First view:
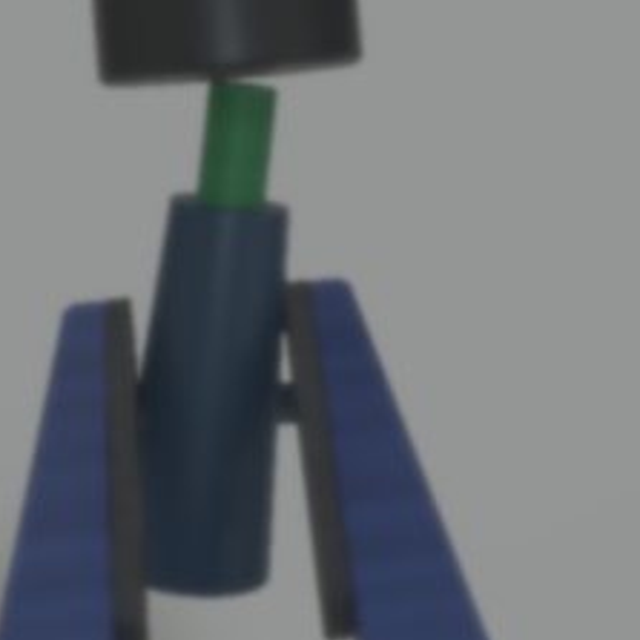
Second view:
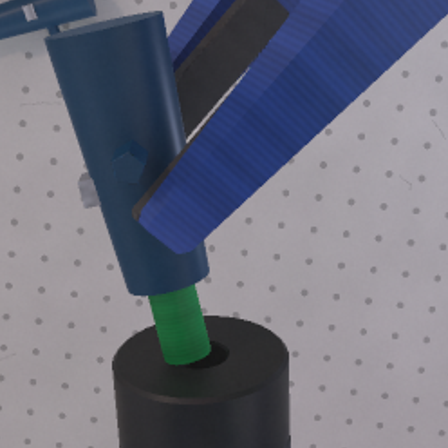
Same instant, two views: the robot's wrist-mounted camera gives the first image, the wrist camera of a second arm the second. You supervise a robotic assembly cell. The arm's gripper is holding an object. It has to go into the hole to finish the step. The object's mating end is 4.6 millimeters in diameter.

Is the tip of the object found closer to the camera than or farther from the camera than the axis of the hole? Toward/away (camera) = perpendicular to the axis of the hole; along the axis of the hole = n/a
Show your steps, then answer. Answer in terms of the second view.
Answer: The second view: tip at [188, 355], hole at [200, 354]
The first view: tip at [243, 85], hole at [231, 75]
Let g be the gap along the axis, d the offset away from the second view's camera, and s the offset to the right in the second view
s ≈ -1.2 mm
In the second view it looks 0.0 mm out along the axis: 0.88 g + 0.48 d = 0.0
In the first view it looks 0.7 mm across the axis (right is positive): -0.94 d + 0.35 s = 0.7
Solving: g = 0.6 mm, d = -1.2 mm
So: Closer

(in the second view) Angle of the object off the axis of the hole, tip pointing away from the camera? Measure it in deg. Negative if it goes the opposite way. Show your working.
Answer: If it were straight, the object would be seen about 61° from end-on
It's seen about 70° from end-on
Its tail end leans 70 - 61 = 9° farther from the camera, so its tip points closer to the camera
So: -9

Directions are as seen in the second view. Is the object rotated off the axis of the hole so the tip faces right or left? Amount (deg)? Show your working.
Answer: Tip at [188, 355]
30 mm back along its center line: [108, 46]
If it were straight, that would be at [168, 46]
The difference has a component of 61.4 px left
At about 11.56 px/mm, that's 61.4 / 11.56 = 5.3 mm
Its tail end leans asin(5.3 / 30) = 10° that way, so its tip points right
So: 10 deg right

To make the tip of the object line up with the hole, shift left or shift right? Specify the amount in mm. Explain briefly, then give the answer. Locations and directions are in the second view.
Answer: Tip at [188, 355], hole at [200, 354]
Gap along the axis ≈ 0.6 mm
Pushed straight in, it lands at [188, 361]
Its miss has a component of 12.4 px left
Scale that way ≈ 10.35 px/mm
Offset = 12.4 / 10.35 = 1.2 mm
So: 1.2 mm right
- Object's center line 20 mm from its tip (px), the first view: [209, 387]
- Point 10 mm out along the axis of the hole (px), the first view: [245, 230]
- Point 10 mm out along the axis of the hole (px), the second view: [195, 260]
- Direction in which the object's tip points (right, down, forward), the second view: [0.21, 0.93, 0.29]
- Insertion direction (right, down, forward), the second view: [0.02, 0.91, 0.41]
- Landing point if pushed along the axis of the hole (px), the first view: [242, 75]

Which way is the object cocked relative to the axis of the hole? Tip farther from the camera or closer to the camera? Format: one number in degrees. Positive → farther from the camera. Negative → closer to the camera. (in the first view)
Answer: -7

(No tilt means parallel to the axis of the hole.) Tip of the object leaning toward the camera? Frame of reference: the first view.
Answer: Yes
